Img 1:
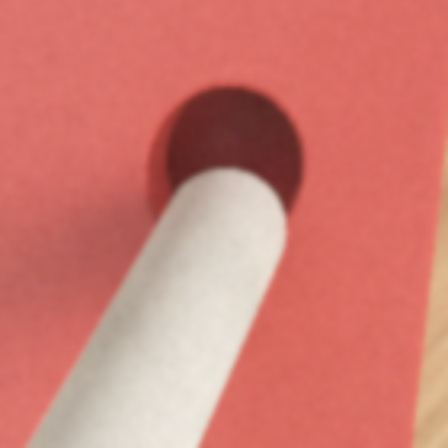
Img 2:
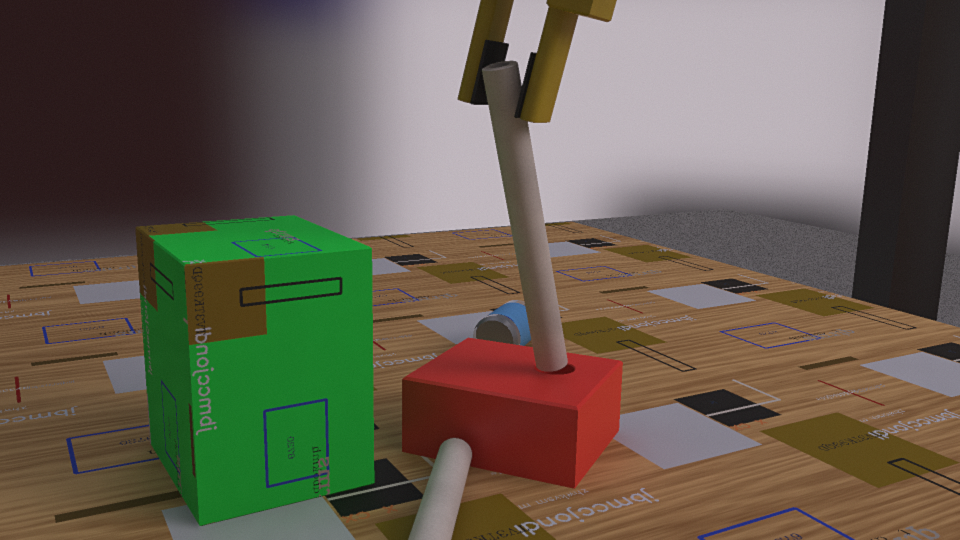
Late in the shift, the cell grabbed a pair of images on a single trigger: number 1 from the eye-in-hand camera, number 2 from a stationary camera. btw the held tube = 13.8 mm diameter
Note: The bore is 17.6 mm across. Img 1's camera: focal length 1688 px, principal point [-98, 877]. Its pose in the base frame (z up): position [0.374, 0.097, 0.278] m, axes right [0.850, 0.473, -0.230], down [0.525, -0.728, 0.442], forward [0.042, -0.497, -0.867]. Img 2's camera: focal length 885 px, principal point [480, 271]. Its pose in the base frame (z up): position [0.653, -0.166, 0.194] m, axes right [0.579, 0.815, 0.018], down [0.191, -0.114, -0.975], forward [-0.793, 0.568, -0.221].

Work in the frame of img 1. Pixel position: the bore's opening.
[222, 170]

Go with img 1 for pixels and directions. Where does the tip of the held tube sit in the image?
[224, 231]

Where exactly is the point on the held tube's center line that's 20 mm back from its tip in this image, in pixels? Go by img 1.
[188, 301]

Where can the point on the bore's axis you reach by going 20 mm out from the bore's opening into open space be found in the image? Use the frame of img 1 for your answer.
[209, 186]

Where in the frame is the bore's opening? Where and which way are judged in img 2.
[554, 367]

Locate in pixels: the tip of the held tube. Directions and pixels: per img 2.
[551, 363]

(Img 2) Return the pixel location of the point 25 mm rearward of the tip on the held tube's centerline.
[542, 312]

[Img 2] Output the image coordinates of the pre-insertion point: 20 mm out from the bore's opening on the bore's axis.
[556, 323]

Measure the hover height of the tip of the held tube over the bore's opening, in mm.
4

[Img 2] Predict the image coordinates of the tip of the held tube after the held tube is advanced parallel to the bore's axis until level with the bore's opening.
[551, 371]

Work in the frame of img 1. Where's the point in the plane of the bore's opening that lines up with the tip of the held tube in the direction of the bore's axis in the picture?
[226, 228]

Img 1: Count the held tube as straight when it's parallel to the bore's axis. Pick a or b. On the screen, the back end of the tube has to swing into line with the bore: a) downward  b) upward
b

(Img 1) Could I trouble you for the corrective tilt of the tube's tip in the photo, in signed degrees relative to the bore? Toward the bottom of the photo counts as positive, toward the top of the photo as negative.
+14°

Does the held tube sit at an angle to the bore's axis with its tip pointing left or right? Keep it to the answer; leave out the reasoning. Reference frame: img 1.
right

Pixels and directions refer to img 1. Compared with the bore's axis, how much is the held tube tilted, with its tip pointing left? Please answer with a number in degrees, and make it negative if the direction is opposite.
-6

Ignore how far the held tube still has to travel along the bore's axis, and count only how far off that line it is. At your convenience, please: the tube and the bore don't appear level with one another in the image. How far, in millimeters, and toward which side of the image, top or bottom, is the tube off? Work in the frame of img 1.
Toward the bottom, 6 mm

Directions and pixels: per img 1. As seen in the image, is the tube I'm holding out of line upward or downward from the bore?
downward

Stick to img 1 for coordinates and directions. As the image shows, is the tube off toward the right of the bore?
Yes

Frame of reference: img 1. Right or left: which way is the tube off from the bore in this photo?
It's off to the right.
